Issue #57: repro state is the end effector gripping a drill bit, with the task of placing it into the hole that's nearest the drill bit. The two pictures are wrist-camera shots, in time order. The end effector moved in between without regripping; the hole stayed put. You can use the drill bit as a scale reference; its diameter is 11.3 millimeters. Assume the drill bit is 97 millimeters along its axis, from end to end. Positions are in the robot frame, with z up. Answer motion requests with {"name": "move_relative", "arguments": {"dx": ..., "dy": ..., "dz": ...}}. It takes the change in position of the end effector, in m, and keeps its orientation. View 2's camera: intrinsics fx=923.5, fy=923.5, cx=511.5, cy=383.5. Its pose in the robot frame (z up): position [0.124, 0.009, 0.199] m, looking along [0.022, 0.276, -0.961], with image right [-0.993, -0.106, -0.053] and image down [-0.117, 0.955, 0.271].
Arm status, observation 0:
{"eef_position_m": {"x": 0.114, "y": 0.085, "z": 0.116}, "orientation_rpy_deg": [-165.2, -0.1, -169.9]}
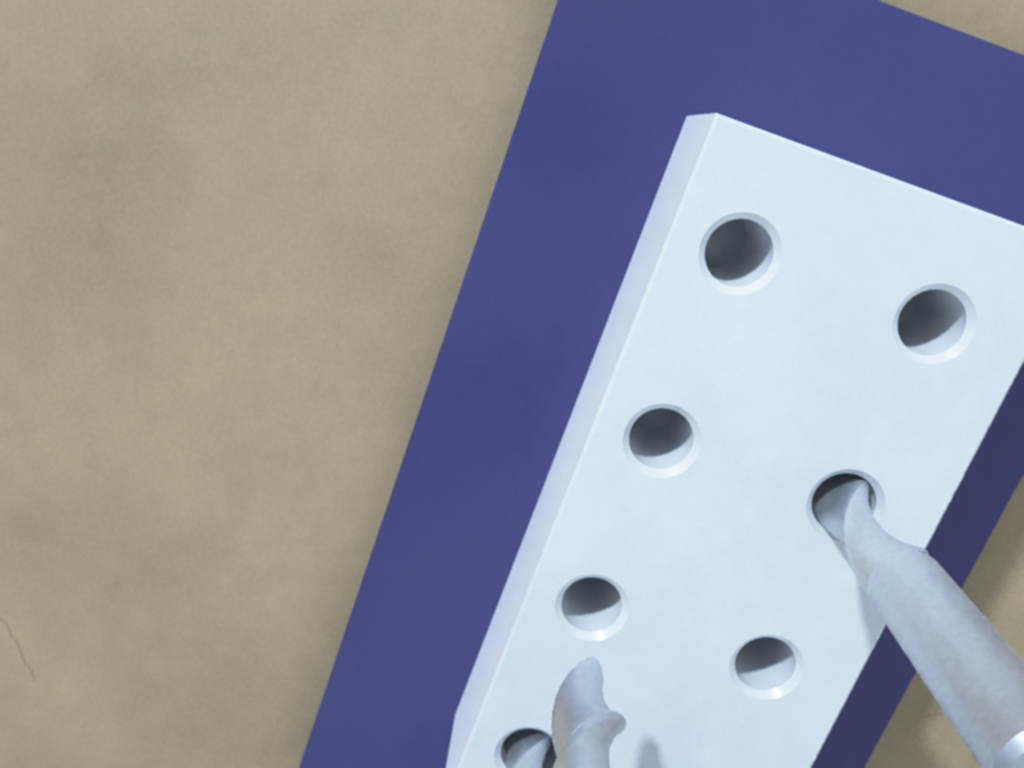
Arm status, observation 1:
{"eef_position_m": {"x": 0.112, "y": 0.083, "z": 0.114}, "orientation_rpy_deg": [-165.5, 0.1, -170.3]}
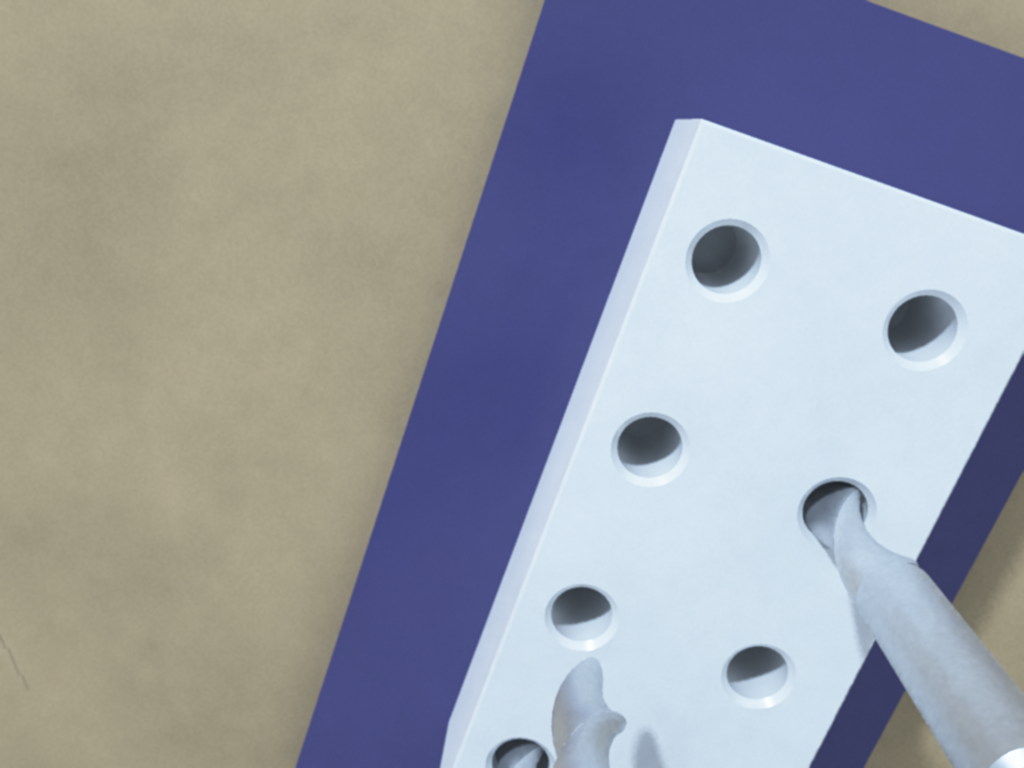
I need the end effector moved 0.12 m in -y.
{"name": "move_relative", "arguments": {"dx": 0.000, "dy": -0.120, "dz": 0.000}}

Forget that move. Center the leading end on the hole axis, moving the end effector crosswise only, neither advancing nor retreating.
{"name": "move_relative", "arguments": {"dx": 0.001, "dy": -0.001, "dz": 0.000}}
